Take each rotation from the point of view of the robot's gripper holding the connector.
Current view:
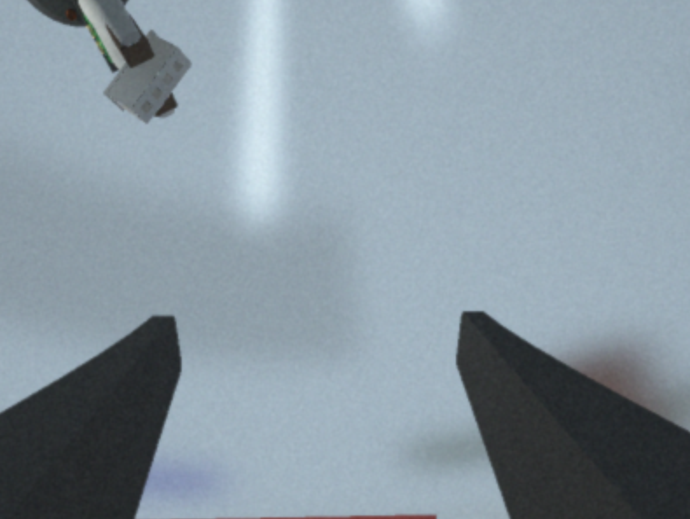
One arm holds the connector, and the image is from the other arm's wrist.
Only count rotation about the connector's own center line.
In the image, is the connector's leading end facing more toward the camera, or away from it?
toward
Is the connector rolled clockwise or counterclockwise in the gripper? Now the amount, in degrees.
17.5 degrees clockwise
